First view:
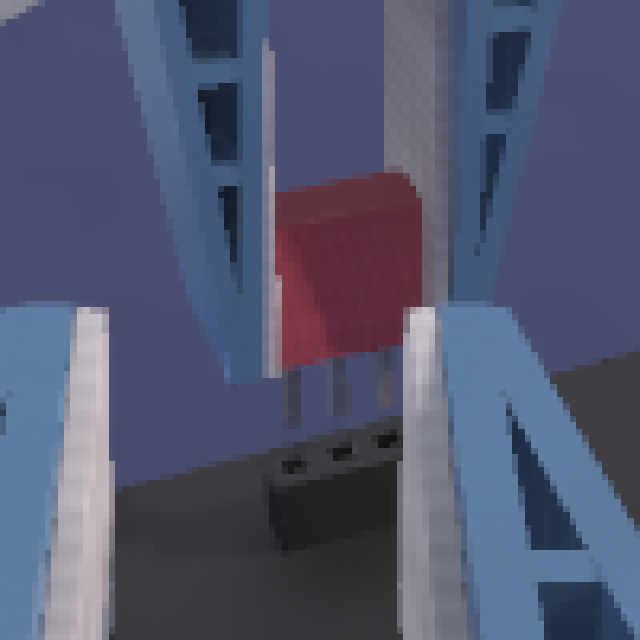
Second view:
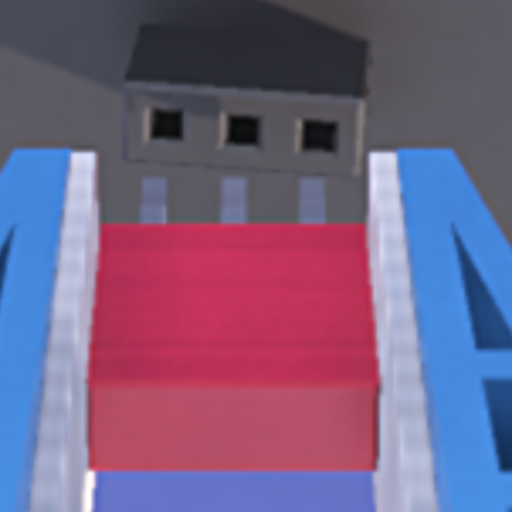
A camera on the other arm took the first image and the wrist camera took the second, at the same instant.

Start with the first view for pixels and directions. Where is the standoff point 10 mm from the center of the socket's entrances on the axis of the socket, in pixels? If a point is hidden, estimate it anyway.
(330, 375)
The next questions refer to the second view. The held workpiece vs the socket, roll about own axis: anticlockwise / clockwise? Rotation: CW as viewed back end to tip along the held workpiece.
anticlockwise
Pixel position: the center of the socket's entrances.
(241, 132)
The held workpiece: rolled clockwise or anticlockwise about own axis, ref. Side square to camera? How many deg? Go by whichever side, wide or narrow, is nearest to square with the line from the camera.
0°
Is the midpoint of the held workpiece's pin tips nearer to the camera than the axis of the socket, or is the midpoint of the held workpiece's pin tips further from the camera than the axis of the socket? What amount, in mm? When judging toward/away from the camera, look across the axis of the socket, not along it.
further, 1 mm
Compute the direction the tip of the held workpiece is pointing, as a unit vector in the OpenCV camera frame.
[0.00, -0.39, 0.92]
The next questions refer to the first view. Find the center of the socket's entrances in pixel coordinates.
(340, 450)
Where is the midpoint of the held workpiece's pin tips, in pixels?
(338, 413)
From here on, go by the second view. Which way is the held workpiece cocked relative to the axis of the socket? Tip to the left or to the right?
left
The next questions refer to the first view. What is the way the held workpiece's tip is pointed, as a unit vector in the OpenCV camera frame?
[0.03, 0.86, 0.50]
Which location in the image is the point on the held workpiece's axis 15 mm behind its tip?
(336, 295)
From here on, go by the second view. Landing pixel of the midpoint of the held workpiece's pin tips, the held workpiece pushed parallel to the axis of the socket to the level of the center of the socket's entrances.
(241, 146)
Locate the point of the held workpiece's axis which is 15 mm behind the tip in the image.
(233, 313)
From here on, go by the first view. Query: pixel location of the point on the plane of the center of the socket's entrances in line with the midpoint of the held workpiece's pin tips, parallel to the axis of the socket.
(344, 456)
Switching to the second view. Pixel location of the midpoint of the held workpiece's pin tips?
(233, 189)
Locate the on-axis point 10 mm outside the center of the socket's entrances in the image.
(227, 206)
